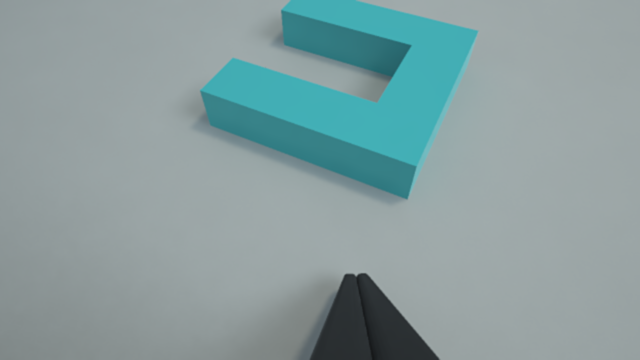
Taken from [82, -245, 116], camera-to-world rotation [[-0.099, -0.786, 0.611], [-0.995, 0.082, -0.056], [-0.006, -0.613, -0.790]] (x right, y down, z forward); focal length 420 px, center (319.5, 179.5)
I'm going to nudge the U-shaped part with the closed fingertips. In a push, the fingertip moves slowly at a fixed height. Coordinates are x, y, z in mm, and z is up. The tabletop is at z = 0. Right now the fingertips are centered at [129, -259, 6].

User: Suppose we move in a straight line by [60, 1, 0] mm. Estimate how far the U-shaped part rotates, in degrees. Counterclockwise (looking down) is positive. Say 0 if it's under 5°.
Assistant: -6

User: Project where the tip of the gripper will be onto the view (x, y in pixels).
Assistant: [327, 131]

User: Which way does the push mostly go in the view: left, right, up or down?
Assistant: up
